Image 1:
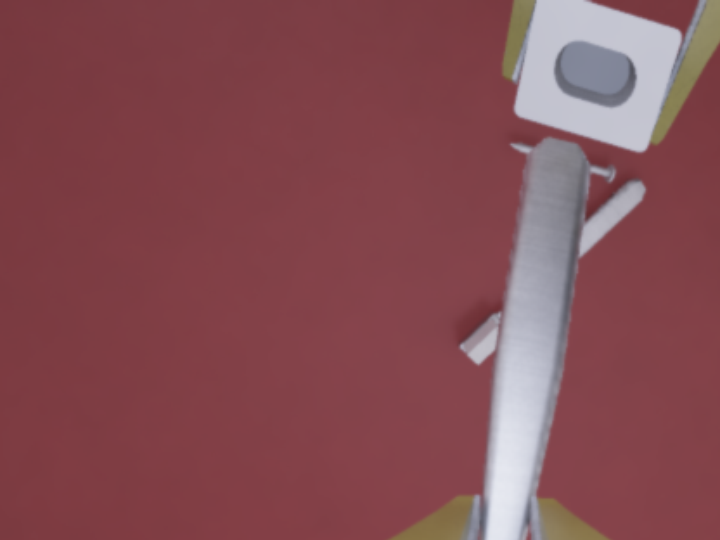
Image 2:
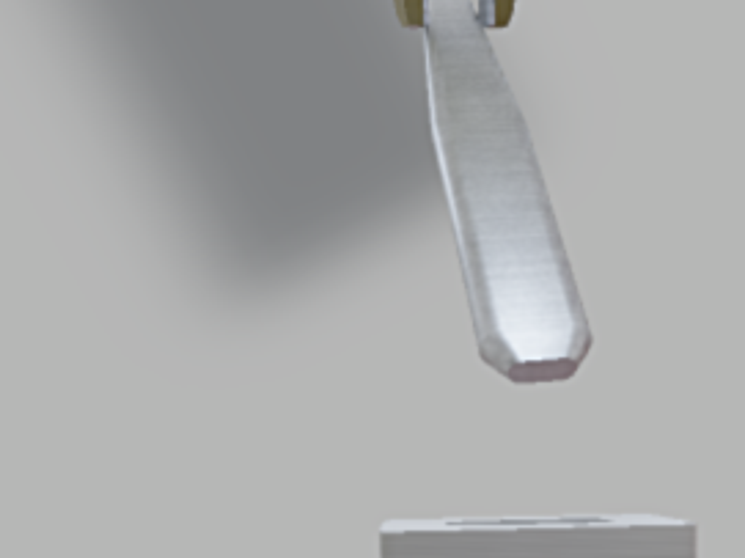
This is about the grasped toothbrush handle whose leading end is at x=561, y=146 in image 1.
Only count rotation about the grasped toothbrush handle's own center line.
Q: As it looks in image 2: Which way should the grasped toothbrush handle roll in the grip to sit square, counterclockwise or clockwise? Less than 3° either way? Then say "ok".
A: clockwise
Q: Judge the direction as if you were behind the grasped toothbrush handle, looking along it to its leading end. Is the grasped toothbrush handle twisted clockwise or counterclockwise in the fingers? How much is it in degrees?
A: 6.2° clockwise
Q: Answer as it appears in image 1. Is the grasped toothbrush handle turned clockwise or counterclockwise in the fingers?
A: clockwise
